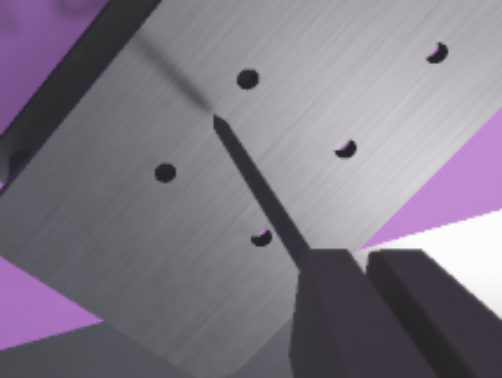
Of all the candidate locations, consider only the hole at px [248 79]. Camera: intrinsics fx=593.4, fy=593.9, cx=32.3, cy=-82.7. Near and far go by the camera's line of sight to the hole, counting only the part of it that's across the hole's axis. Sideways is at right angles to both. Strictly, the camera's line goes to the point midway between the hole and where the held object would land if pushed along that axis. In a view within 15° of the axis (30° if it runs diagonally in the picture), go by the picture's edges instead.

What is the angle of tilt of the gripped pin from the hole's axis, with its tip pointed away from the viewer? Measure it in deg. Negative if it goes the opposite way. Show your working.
Tip at (214, 115)
20 mm back along its center line: (272, 207)
If it were straight, that would be at (270, 218)
The difference has a component of 9.0 px toward the viewer
At about 8.36 px/mm, that's 9.0 / 8.36 = 1.1 mm
Its rear end leans asin(1.1 / 20) = 3° that way, so its tip points away from the viewer
Final answer: 3
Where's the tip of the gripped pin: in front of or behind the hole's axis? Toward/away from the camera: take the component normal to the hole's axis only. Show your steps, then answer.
Tip at (214, 115), hole at (248, 79)
Gap along the axis ≈ 0.2 mm
Pushed straight in, it lands at (213, 114)
Its miss has a component of 14.0 px away from the viewer
Scale that way ≈ 6.64 px/mm
Offset = 14.0 / 6.64 = 2.1 mm
Final answer: Behind
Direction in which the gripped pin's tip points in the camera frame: [0.00, -0.15, 0.99]
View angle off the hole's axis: 33°
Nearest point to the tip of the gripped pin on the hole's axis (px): (248, 79)
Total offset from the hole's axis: 6.8 mm
